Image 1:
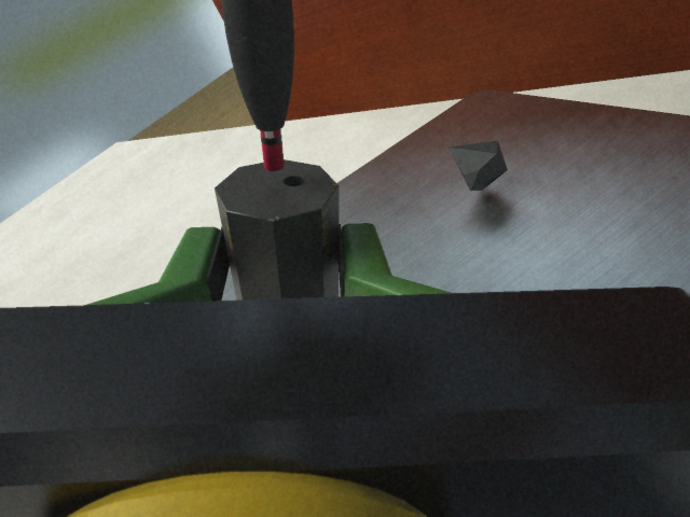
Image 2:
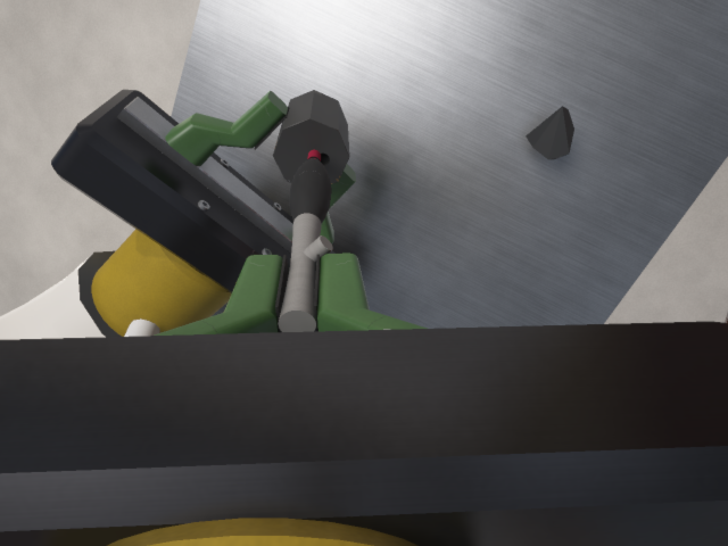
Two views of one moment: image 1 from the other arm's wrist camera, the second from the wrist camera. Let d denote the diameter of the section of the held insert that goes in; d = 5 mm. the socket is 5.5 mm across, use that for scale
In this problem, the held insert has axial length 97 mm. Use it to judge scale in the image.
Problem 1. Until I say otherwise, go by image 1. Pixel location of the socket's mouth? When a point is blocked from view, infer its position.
[294, 181]
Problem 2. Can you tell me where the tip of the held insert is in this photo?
[274, 166]
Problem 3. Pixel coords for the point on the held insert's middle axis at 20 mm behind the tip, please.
[265, 83]
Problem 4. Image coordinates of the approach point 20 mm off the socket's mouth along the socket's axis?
[288, 101]
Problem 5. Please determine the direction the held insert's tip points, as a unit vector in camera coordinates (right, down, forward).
[0.00, 0.78, 0.62]
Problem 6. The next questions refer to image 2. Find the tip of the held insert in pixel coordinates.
[314, 155]
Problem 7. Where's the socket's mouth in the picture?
[323, 159]
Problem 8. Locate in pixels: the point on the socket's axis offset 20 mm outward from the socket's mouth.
[321, 181]
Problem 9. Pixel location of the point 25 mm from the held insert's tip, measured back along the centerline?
[311, 183]
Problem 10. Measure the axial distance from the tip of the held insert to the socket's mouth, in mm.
4.0
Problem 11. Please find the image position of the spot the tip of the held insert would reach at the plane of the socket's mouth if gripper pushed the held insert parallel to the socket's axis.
[314, 151]
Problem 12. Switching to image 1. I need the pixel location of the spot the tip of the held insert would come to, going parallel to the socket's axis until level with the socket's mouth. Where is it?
[275, 181]
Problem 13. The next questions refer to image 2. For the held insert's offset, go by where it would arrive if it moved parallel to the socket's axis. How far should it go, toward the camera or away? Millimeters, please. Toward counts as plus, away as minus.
-3.0 mm
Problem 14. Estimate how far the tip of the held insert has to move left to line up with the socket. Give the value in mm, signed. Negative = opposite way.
-3.5
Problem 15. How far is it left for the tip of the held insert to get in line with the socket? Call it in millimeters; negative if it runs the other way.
-3.5
